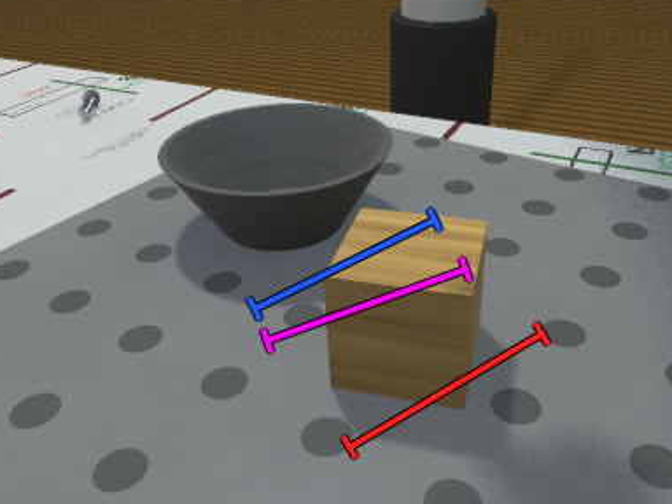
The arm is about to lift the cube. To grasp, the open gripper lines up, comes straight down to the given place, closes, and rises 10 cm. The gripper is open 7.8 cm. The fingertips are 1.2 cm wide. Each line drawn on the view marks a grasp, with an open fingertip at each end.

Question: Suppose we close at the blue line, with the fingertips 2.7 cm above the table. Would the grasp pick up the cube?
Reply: No.
